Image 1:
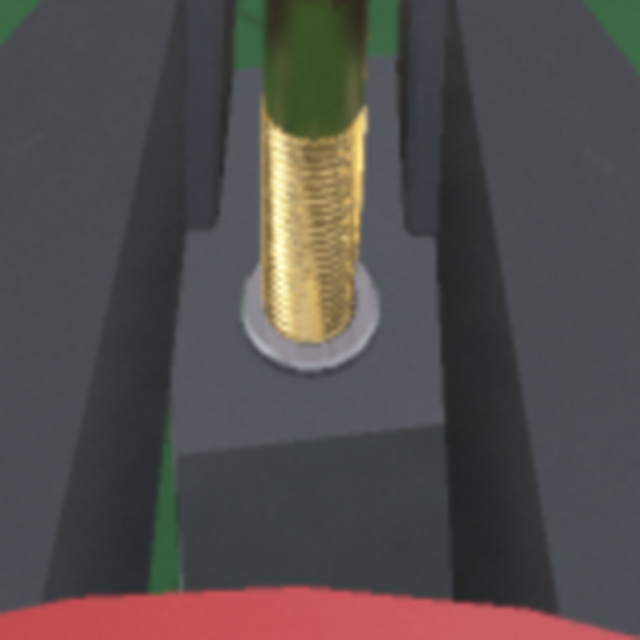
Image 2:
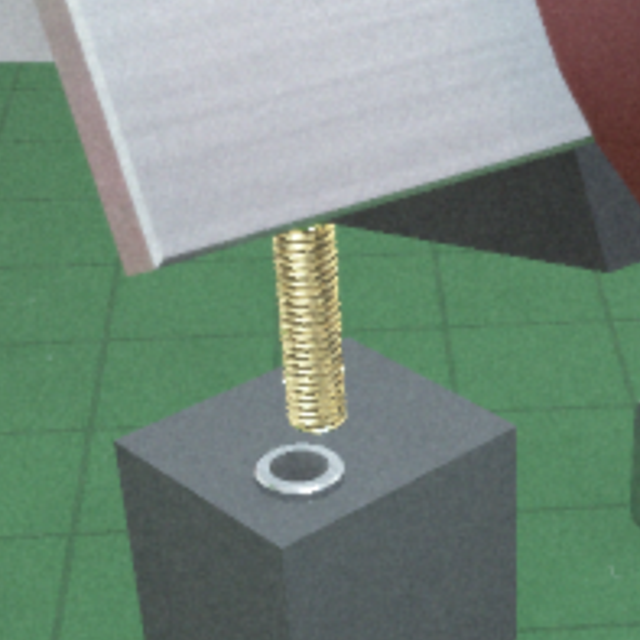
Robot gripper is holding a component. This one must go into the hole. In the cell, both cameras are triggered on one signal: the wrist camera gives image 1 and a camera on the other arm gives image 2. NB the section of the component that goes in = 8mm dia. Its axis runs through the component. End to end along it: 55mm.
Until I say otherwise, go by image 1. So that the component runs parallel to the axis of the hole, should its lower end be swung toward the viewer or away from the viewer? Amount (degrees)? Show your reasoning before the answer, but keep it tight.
If it were straight, the component would be seen about 30° from end-on
It's seen about 30° from end-on
Its top leans 30 - 30 = 0°
Final answer: 0°

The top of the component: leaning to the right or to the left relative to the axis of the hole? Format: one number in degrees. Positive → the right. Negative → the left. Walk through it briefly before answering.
Lower end at (307, 302)
30 mm back along its center line: (313, 93)
If it were straight, that would be at (313, 93)
The difference has a component of 0.0 px to the right
At about 13.26 px/mm, that's 0.0 / 13.26 = 0.0 mm
Its top leans asin(0.0 / 30) = 0° that way
Final answer: 0

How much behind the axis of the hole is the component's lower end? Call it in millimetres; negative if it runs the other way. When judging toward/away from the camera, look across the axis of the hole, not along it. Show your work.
Image 1: lower end at (307, 302), hole at (310, 300)
Image 2: lower end at (317, 419), hole at (299, 466)
Let g be the gap along the axis, d the offset away from image 1's camera, and s the offset to the right in image 1
s ≈ -0.2 mm
In image 1 it looks -0.2 mm out along the axis: 0.49 g + 0.87 d = -0.2
In image 2 it looks 6.1 mm out along the axis: 0.84 g + 0.47 d + 0.26 s = 6.1
Solving: g = 10.9 mm, d = -6.4 mm
Final answer: -6.4
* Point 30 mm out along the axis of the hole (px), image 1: (315, 104)
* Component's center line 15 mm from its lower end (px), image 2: (310, 320)
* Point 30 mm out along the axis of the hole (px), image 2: (283, 273)
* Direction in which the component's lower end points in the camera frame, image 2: [-0.03, 0.80, 0.60]
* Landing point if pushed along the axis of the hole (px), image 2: (322, 486)
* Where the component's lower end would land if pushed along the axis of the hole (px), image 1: (306, 368)

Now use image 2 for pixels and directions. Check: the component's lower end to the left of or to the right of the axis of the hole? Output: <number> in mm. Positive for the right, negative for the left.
3.0

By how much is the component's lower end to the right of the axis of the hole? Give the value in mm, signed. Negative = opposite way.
3.0
